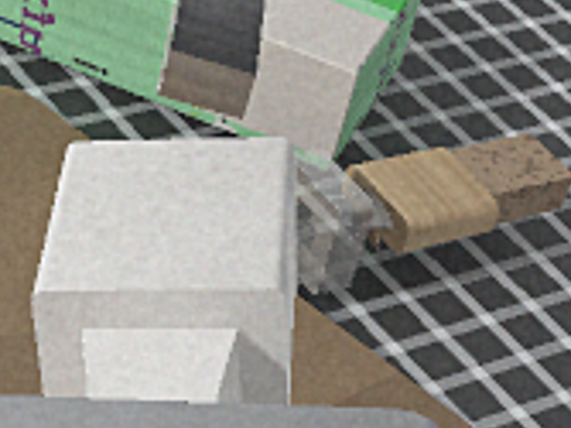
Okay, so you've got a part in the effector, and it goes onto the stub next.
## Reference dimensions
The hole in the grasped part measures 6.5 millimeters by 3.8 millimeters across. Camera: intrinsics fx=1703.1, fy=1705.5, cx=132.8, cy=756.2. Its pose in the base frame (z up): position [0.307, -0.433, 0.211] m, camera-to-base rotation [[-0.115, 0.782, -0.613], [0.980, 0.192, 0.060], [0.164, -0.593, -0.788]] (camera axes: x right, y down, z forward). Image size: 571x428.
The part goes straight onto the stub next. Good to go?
Not yet. Turn the part 18° clockwise, as seen from its tail end. Then guide it straight on.
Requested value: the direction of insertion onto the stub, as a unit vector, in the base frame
[-1.00, 0.00, -0.07]
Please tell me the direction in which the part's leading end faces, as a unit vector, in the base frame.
[-1.00, -0.01, -0.07]
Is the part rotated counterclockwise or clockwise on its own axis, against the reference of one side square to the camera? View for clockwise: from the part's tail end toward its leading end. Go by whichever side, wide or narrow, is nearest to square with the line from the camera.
Counterclockwise
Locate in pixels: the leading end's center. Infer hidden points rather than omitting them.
(184, 219)
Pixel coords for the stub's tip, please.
(206, 85)
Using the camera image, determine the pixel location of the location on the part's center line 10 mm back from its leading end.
(171, 313)
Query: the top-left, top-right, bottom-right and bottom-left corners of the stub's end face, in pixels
(170, 49), (256, 75), (242, 119), (157, 95)
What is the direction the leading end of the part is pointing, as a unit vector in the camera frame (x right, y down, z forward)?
[0.09, -0.74, 0.66]
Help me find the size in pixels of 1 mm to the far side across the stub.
14.3
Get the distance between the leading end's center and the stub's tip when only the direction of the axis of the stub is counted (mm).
16.8
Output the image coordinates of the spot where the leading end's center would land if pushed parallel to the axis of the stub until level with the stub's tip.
(205, 87)
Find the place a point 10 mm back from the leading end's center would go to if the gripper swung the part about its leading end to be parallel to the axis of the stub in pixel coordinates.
(169, 313)
